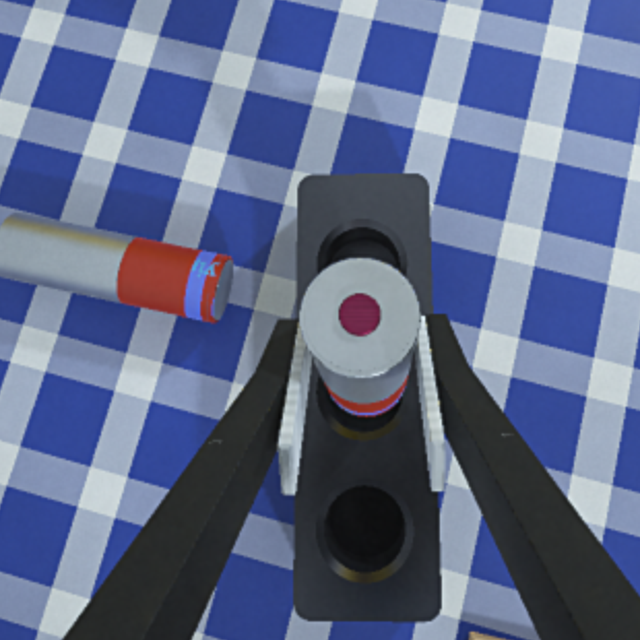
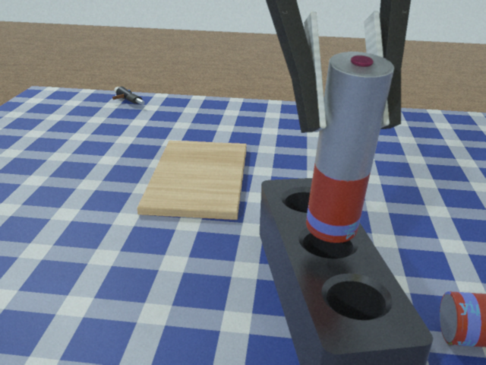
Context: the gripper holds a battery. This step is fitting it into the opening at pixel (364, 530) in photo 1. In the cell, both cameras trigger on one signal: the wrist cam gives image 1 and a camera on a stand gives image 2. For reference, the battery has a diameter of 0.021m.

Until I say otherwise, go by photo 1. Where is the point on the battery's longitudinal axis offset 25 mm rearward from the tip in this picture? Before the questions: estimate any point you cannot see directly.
(364, 358)
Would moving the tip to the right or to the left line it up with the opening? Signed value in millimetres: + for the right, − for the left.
-0.8
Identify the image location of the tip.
(366, 374)
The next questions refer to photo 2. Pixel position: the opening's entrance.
(307, 199)
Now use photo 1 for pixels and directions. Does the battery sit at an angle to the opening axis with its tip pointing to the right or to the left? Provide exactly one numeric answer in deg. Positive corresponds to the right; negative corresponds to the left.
-0.2
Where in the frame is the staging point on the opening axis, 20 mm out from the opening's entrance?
(362, 545)
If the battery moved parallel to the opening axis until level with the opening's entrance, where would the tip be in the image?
(366, 375)
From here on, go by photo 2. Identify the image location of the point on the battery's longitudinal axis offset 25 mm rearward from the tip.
(340, 175)
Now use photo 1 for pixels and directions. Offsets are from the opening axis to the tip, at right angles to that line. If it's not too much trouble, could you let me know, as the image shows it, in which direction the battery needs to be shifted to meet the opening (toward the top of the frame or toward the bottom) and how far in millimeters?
Toward the bottom of the frame, 39.3 mm
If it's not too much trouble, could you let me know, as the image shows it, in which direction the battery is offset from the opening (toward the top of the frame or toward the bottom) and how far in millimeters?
Toward the top of the frame, 39.3 mm
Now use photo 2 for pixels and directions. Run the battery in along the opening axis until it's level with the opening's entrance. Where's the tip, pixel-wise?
(329, 246)
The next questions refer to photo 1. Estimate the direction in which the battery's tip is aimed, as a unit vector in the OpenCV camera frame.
[0.04, 0.35, 0.94]
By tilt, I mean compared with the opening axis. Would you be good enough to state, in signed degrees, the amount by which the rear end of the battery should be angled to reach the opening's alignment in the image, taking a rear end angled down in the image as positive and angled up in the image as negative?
+7.4°
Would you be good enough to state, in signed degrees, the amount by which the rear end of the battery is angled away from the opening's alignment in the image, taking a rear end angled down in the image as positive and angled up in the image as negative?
-7.4°
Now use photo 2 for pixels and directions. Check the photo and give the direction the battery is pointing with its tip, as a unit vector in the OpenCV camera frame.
[-0.04, 0.81, 0.58]
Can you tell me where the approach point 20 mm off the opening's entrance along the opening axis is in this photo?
(310, 162)
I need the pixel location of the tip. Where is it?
(331, 225)
